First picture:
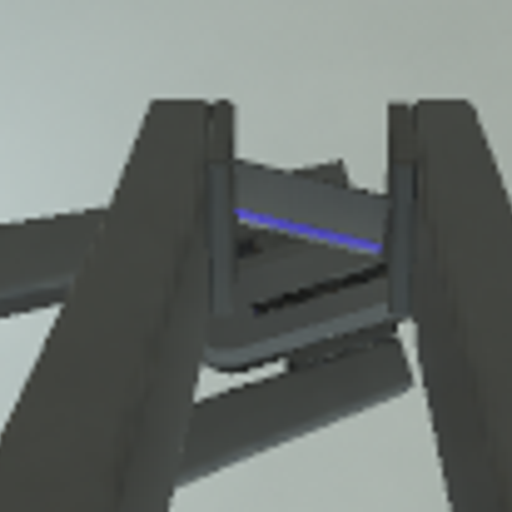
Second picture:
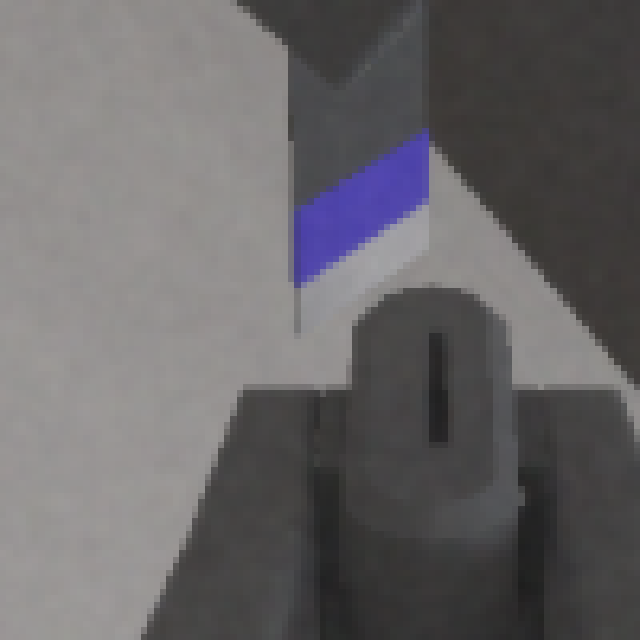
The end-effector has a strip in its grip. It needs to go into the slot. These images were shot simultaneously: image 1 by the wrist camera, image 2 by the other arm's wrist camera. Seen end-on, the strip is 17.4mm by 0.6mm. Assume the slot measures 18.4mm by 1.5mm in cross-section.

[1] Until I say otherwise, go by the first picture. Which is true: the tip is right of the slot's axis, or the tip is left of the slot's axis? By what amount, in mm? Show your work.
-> Tip at (309,237), slot at (324,287)
Gap along the axis ≈ 8.1 mm
Pushed straight in, it lands at (309,247)
Its miss has a component of 15.5 px left
Scale that way ≈ 7.88 px/mm
Offset = 15.5 / 7.88 = 2.0 mm
Answer: 2.0 mm left

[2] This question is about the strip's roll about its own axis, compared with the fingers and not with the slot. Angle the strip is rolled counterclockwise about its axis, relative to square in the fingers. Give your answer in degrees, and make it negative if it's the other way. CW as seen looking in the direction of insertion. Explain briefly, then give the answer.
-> Across its tip, its midline runs from (241,220) to (376,254)
Square in the fingers, that would run from (239,237) to (378,237)
So it's rolled about 14° clockwise
Answer: -14

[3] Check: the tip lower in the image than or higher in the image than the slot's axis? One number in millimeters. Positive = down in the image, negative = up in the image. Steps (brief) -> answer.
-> Tip at (309,237), slot at (324,287)
Gap along the axis ≈ 8.1 mm
Pushed straight in, it lands at (309,247)
Its miss has a component of 40.3 px up in the image
Scale that way ≈ 7.81 px/mm
Offset = 40.3 / 7.81 = 5.2 mm
Answer: -5.2

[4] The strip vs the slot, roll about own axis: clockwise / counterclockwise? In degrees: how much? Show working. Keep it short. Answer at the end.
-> Across its tip, its midline runs from (241,220) to (376,254)
Matched to the slot, that would run from (242,258) to (375,217)
So it's rolled about 32° clockwise
Answer: 32° clockwise
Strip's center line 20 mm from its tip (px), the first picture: (308,210)
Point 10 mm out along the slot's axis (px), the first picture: (325,277)
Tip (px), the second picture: (363,290)
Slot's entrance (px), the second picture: (437,383)
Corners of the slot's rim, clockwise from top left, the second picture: (427,329), (446,329), (447,444), (426,444)
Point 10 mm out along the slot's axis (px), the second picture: (437,266)
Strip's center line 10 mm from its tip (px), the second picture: (361,168)
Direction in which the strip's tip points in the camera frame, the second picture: [0.00, 0.84, 0.54]
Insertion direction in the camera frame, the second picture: [0.00, 0.84, 0.54]
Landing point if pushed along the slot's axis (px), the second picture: (365,385)
